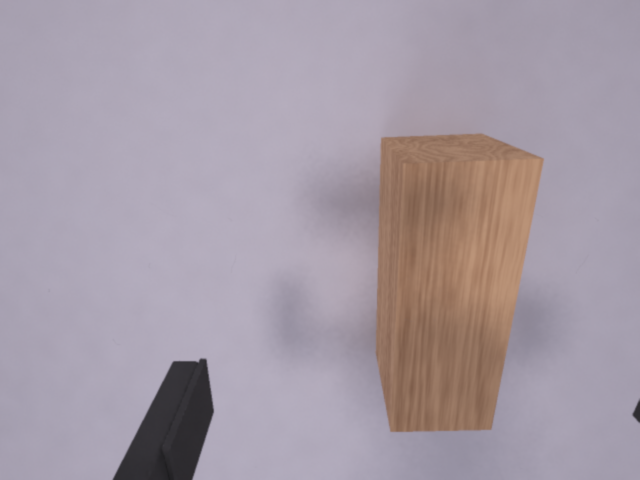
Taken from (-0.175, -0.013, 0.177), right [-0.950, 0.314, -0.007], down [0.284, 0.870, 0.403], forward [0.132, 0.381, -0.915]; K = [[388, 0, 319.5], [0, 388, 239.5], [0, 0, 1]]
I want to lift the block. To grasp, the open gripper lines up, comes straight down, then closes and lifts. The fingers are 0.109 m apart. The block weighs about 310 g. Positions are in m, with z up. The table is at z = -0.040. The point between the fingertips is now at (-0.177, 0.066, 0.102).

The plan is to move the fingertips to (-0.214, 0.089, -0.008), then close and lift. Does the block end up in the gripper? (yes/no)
yes

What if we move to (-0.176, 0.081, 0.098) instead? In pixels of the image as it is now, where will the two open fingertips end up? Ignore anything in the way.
(235, 417) and (629, 421)

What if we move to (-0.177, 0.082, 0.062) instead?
(258, 336) and (559, 338)

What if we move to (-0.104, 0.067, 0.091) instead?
(7, 418) and (363, 421)

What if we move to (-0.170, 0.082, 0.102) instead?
(216, 437) and (620, 440)

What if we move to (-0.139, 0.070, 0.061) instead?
(152, 334) and (450, 336)

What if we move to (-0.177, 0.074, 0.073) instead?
(244, 339) and (576, 342)
